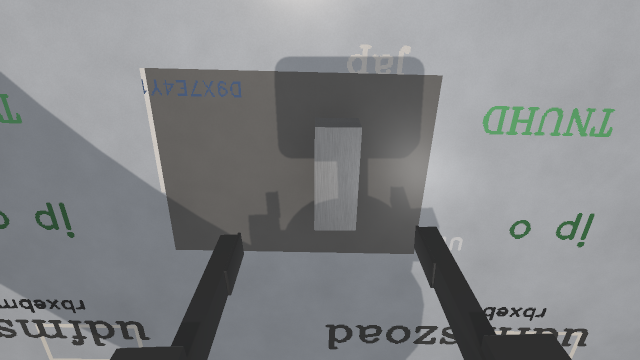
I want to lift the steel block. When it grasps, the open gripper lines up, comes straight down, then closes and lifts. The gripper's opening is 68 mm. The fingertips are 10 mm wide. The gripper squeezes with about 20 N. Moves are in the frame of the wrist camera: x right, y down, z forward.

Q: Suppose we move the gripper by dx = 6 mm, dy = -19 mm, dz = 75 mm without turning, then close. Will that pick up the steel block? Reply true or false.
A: false

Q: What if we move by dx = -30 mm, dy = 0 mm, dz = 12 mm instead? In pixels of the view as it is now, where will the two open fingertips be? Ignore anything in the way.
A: (177, 238) and (336, 232)

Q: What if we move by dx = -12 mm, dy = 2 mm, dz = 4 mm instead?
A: (214, 245) and (381, 239)
